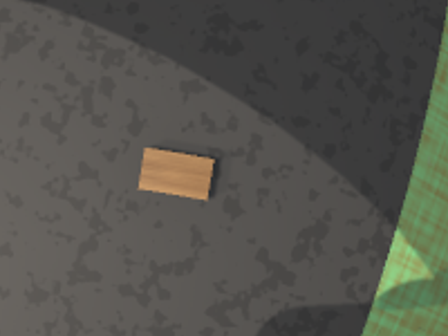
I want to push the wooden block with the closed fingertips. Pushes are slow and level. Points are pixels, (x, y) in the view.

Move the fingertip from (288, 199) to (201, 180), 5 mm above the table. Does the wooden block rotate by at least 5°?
No.
